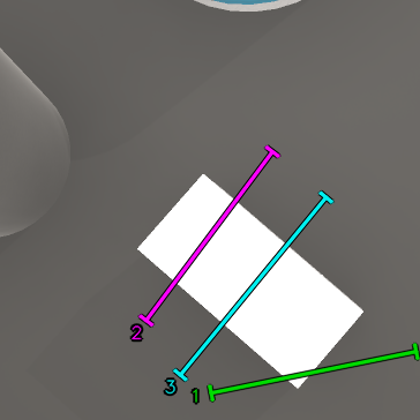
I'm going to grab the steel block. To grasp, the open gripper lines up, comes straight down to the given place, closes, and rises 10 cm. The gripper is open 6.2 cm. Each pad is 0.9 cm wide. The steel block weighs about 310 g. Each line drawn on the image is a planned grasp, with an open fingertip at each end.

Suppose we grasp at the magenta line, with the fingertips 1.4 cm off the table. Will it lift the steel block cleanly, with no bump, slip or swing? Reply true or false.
true
